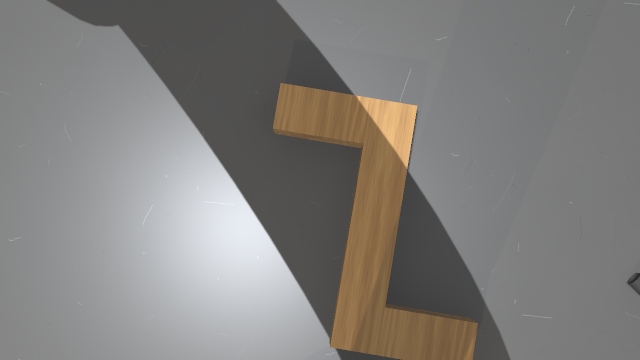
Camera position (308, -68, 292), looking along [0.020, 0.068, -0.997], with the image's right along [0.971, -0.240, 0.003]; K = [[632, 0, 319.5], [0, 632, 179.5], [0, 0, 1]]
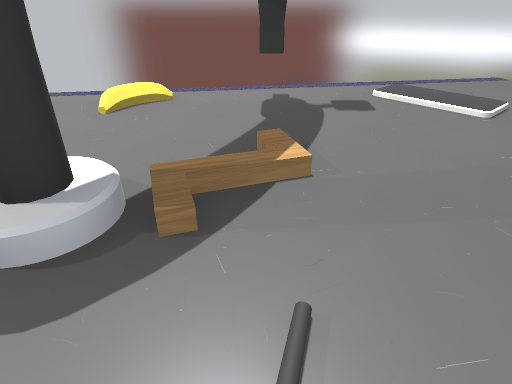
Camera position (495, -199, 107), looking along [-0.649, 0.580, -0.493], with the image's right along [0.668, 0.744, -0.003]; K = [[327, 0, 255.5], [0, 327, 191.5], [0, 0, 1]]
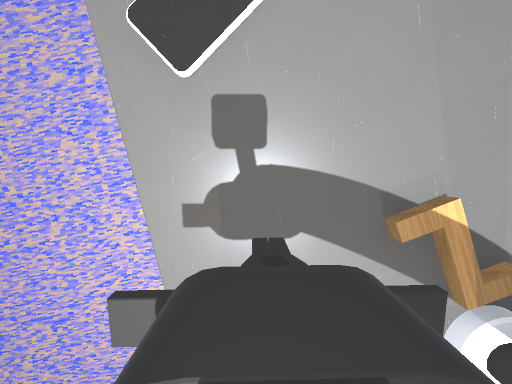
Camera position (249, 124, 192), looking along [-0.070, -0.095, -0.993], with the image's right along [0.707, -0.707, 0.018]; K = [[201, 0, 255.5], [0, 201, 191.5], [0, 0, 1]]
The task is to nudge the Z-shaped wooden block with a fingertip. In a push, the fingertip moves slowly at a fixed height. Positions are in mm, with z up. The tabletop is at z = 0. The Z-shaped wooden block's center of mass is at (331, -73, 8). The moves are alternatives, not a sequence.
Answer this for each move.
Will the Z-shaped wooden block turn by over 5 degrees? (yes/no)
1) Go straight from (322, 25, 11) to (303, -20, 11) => yes
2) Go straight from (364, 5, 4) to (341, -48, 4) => no
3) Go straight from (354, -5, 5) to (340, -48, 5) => no
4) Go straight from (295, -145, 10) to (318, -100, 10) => no
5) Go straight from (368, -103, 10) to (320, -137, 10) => yes
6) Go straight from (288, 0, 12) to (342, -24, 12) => yes
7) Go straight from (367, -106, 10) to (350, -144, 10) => yes
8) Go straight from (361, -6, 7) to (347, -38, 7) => no
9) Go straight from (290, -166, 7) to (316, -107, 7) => no
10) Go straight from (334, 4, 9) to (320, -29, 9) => yes
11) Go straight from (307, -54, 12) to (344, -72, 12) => yes
